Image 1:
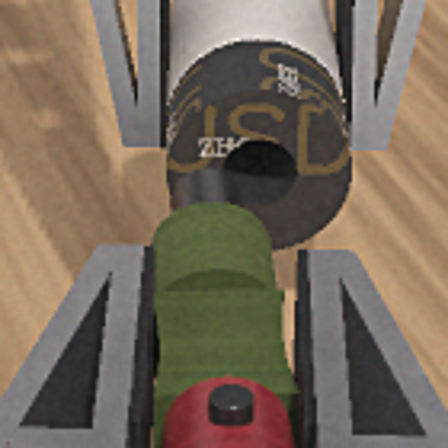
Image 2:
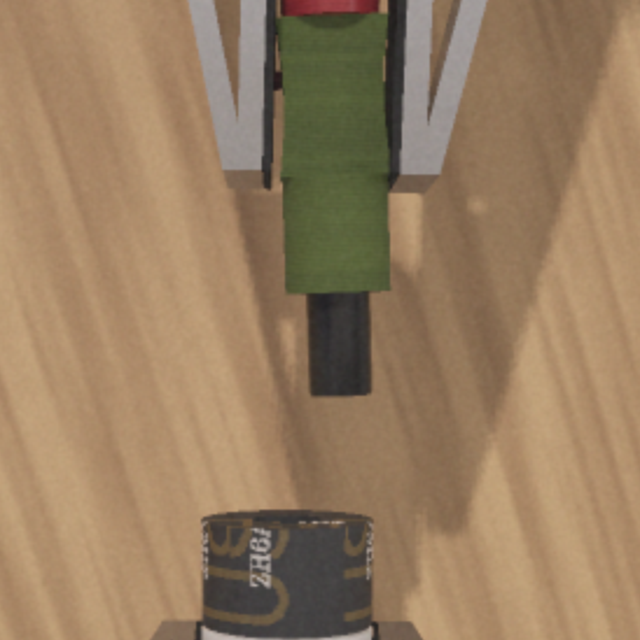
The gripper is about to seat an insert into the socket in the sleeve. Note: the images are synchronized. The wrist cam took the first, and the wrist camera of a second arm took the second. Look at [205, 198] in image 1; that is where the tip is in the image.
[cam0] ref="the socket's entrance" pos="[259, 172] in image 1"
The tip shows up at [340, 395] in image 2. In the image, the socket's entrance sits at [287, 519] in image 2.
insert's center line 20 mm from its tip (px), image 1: [215, 305]
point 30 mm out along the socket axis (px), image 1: [268, 332]
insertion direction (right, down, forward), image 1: [0.00, -0.48, 0.88]
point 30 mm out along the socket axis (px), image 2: [288, 250]
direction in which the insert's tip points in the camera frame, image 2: [0.04, 0.99, 0.16]
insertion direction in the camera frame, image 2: [0.00, 0.99, 0.14]
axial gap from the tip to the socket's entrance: 14.2 mm
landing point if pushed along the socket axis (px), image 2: [339, 524]
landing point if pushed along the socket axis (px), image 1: [204, 129]
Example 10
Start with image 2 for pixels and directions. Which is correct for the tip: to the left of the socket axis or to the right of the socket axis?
right
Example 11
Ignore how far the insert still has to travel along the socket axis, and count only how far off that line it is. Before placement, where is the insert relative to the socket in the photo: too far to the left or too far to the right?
It's too far to the right.
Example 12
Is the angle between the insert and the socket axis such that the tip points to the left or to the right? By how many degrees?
2° right
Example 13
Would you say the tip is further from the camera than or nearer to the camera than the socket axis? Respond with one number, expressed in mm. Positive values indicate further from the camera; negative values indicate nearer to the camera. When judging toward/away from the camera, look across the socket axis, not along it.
-4.9
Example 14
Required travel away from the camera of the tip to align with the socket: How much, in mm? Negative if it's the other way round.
4.9
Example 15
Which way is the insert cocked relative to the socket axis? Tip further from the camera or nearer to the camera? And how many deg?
1° further
